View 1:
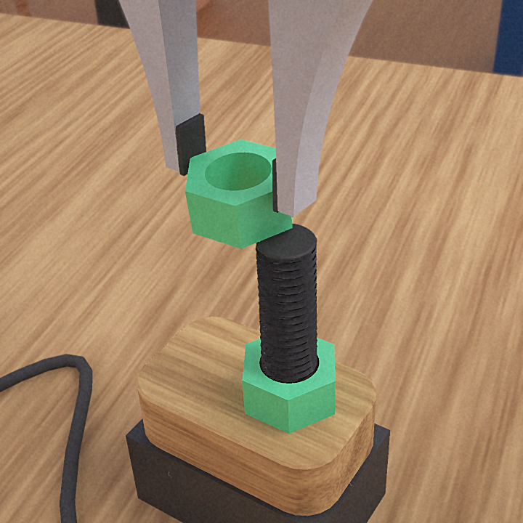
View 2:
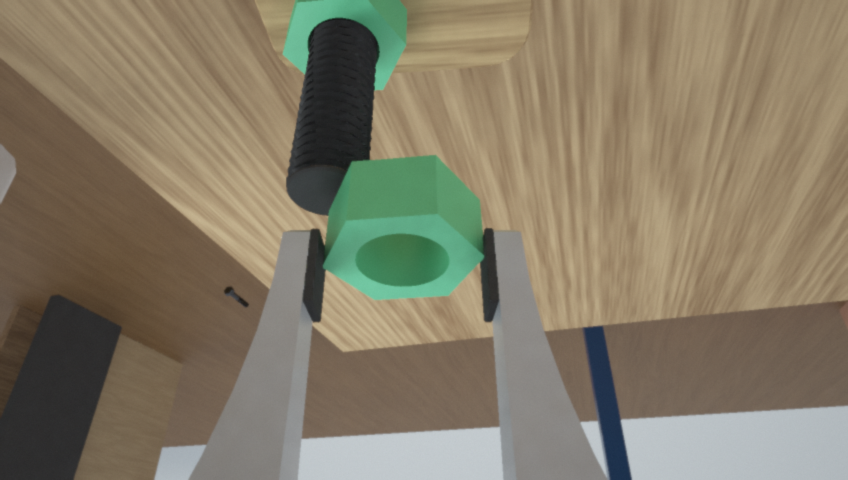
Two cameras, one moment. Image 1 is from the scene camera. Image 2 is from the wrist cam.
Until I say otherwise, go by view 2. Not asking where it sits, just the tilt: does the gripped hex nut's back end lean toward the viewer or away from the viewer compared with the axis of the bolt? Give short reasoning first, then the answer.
If it were straight, the gripped hex nut would be seen about 54° from end-on
It's seen about 50° from end-on
Its back end leans 54 - 50 = 4° toward the viewer, so its leading end points away from the viewer
Final answer: toward
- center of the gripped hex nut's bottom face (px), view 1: [243, 214]
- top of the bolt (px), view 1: [286, 239]
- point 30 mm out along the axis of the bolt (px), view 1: [283, 133]
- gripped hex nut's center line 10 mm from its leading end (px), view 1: [239, 182]
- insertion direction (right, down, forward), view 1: [0.04, 0.80, 0.60]
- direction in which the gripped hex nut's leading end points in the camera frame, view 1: [0.09, 0.76, 0.64]
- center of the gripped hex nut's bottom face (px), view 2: [403, 204]
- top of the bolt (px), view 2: [326, 194]
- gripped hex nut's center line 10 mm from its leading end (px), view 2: [402, 245]
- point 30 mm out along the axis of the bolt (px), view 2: [308, 340]
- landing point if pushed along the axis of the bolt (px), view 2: [403, 199]
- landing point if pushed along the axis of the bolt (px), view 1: [243, 217]
